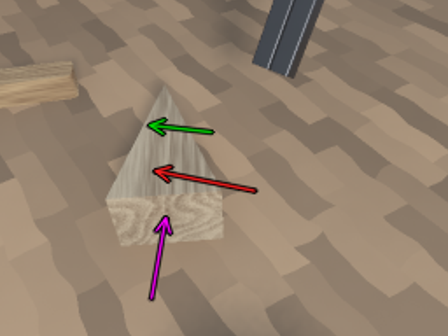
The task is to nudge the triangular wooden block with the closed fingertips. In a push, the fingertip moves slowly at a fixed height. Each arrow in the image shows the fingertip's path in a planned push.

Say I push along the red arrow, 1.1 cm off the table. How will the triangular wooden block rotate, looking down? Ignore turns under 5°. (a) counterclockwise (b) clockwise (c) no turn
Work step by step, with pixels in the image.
The push goes from (254, 190) to (155, 171).
In the image, it goes mostly left.
The center of mass is at (168, 177). Projected to the push's height, it's at (169, 186).
The push's line passes above the center of mass.
Pushing left, above the center of mass, turns it counterclockwise.
Answer: a
